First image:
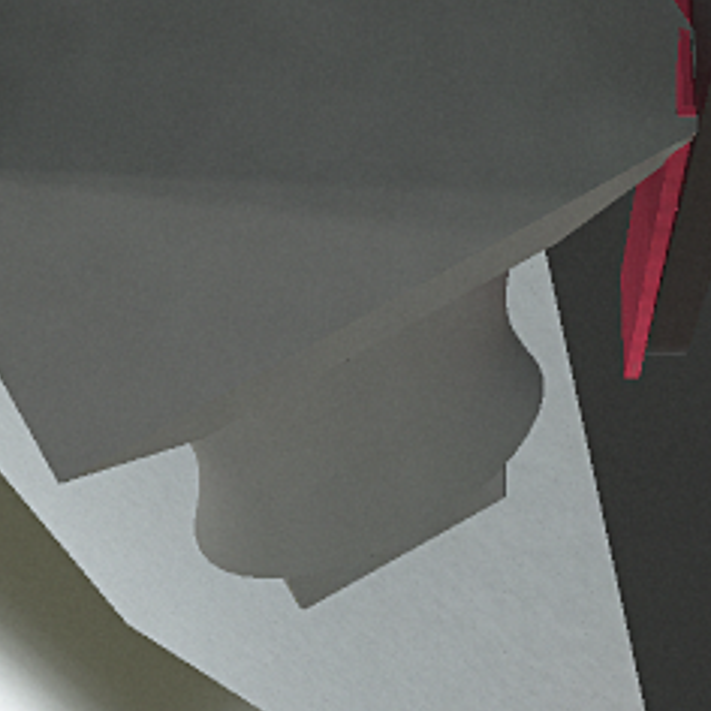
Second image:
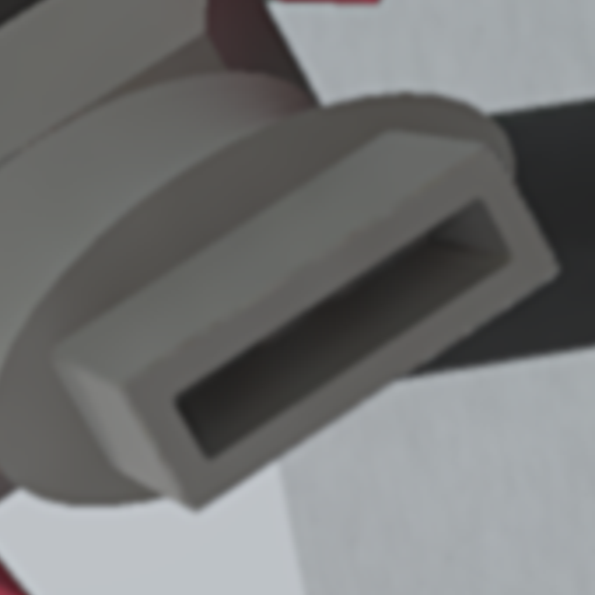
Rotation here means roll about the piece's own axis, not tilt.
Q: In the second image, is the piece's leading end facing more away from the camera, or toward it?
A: Toward
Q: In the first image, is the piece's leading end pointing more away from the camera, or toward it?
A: Away
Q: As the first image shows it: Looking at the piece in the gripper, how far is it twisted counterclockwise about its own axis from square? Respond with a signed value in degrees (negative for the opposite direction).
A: 30
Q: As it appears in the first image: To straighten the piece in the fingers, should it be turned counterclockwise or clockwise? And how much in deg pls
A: 30 deg clockwise
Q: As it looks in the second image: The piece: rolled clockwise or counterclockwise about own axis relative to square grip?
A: Clockwise
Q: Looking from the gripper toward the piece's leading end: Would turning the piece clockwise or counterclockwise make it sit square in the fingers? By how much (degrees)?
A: 30 deg clockwise
